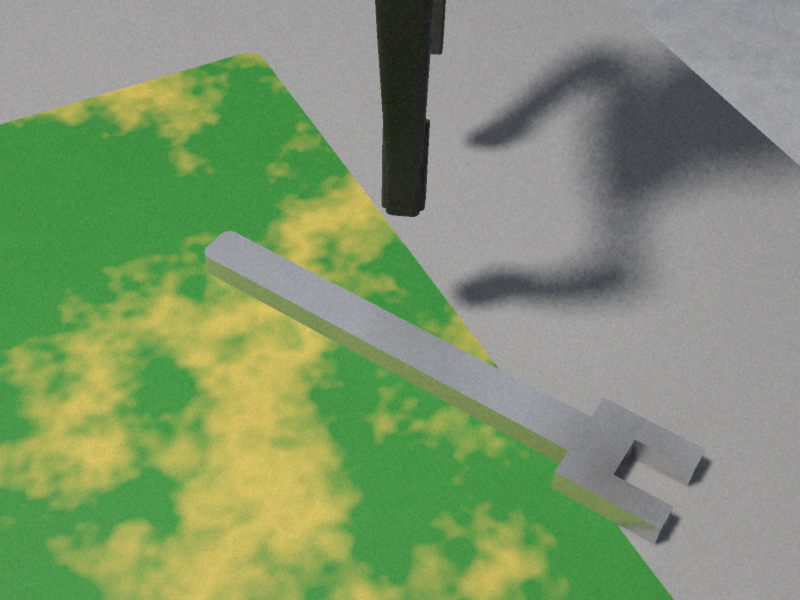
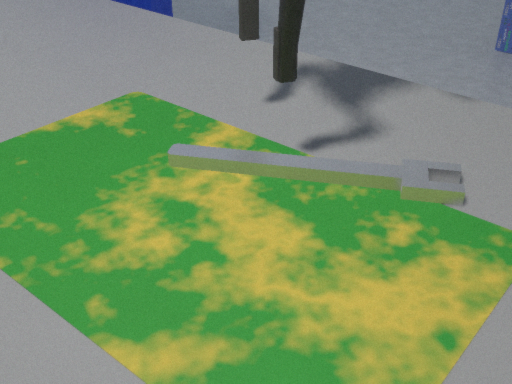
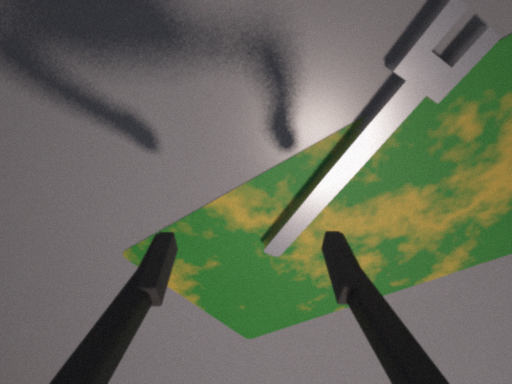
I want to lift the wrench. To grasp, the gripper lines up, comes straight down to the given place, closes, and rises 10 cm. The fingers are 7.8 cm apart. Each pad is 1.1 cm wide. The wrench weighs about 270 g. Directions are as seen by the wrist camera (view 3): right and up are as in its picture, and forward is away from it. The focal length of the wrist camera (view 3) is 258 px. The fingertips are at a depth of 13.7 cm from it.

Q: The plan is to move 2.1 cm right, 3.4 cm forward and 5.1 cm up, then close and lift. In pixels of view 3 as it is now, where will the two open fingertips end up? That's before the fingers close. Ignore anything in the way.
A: (223, 154) and (340, 154)

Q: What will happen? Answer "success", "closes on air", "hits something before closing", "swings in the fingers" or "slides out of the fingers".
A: hits something before closing

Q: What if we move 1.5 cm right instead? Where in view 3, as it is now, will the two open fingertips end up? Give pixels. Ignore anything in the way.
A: (205, 240) and (351, 239)

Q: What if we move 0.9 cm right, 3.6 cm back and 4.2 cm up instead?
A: (170, 149) and (368, 149)

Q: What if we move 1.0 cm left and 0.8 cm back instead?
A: (151, 243) and (307, 242)

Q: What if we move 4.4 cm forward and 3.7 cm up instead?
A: (195, 176) and (306, 176)

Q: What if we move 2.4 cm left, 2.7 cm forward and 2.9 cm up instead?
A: (151, 187) and (274, 187)

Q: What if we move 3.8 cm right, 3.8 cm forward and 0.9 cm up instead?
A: (250, 216) and (364, 215)

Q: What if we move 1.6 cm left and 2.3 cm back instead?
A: (123, 250) and (299, 249)

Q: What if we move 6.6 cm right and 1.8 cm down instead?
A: (300, 274) and (445, 272)
